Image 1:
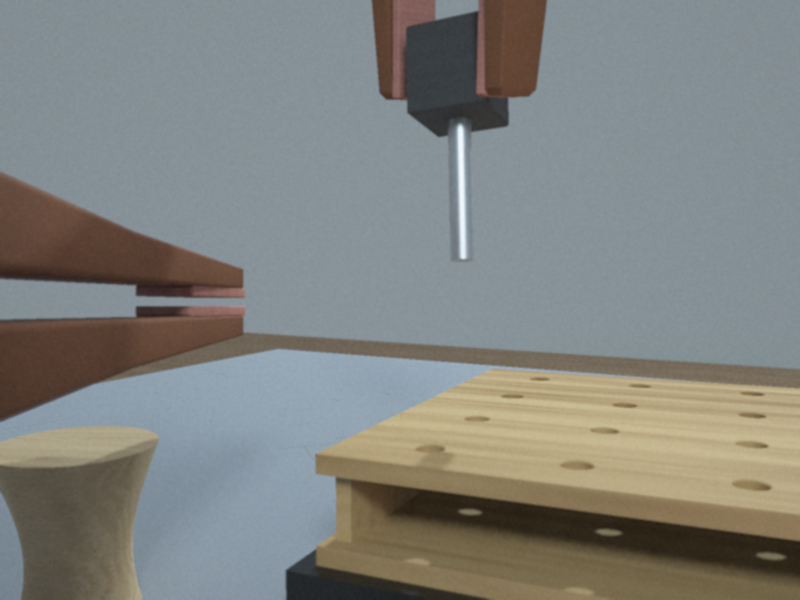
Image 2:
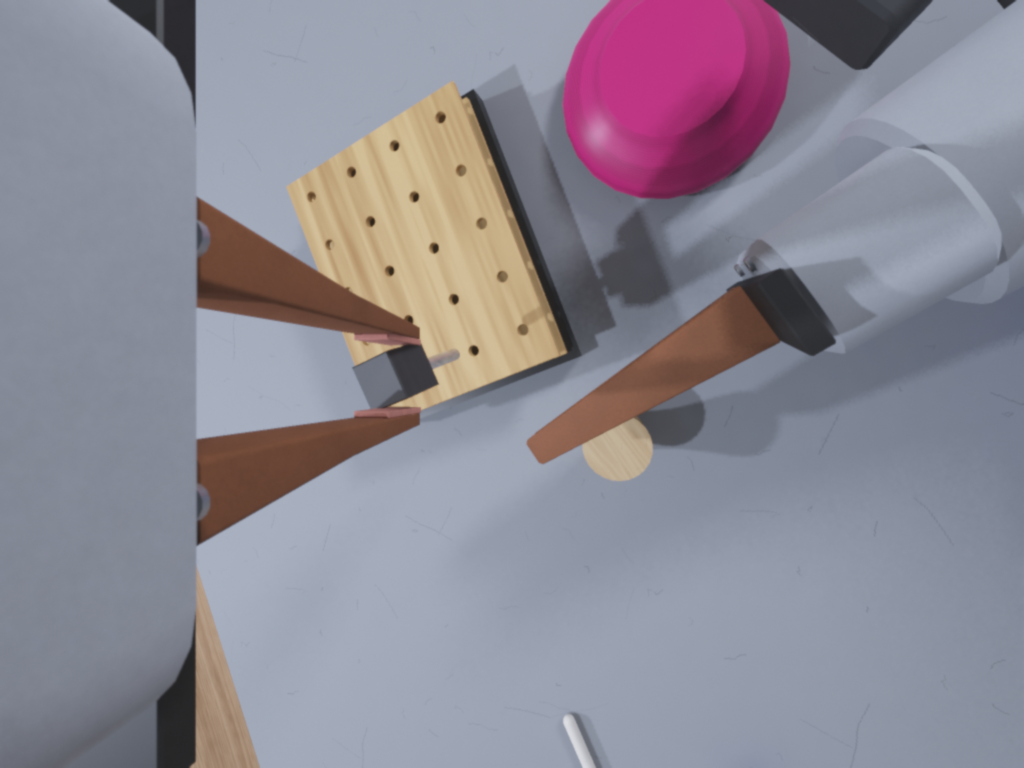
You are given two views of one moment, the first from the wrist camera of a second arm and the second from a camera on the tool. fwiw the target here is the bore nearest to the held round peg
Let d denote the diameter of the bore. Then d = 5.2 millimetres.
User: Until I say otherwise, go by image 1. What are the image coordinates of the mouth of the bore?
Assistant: (476, 418)
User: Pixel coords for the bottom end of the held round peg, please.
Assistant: (462, 260)
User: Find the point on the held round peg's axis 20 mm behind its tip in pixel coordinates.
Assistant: (460, 161)
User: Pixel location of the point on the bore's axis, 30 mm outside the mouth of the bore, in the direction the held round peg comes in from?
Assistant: (477, 272)
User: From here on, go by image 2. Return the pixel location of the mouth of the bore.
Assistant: (473, 350)
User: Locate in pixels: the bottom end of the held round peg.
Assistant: (454, 354)
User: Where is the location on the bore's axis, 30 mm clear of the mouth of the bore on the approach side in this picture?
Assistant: (446, 354)
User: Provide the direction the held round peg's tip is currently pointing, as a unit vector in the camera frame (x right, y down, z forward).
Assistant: [0.40, -0.24, 0.88]
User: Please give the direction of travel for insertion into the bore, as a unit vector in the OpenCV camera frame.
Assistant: [0.29, -0.11, 0.95]
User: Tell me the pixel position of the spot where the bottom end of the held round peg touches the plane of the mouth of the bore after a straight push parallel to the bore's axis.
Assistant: (483, 350)
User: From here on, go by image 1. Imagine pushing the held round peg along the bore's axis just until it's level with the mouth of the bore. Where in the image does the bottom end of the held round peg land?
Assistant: (461, 422)
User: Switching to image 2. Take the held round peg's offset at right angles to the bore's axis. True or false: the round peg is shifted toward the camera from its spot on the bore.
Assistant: True
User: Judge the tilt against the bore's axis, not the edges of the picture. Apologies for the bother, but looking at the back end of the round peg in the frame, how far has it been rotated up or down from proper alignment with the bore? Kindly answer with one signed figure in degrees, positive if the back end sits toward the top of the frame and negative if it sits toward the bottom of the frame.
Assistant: -6.9°
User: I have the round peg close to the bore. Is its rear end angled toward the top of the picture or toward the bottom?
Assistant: Bottom
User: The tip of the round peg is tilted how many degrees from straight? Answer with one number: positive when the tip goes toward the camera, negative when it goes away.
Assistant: +8.0°
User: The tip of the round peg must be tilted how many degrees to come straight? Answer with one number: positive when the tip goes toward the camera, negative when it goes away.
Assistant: -8.0°
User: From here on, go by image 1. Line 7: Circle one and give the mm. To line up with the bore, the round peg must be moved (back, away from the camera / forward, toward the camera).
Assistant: Back, away from the camera, 4 mm
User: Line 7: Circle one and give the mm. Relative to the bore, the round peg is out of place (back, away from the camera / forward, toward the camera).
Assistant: Forward, toward the camera, 4 mm
